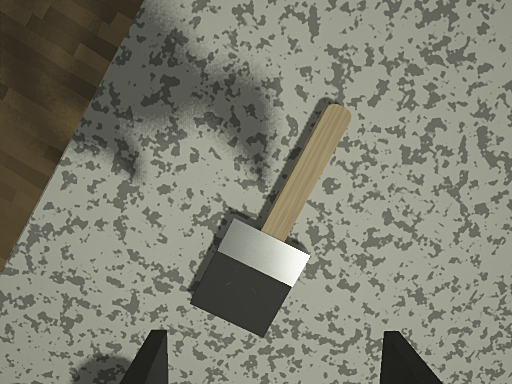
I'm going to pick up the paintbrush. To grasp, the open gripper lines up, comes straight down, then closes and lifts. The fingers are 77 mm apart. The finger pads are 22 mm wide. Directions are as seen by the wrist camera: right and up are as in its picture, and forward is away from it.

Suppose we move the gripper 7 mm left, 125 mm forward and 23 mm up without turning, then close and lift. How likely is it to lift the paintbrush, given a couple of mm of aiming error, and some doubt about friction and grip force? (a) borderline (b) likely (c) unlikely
a

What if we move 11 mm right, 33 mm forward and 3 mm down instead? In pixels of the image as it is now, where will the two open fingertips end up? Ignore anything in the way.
(211, 328) and (380, 329)

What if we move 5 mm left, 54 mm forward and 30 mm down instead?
(184, 365) and (333, 366)

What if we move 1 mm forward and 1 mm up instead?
(169, 353) and (382, 354)
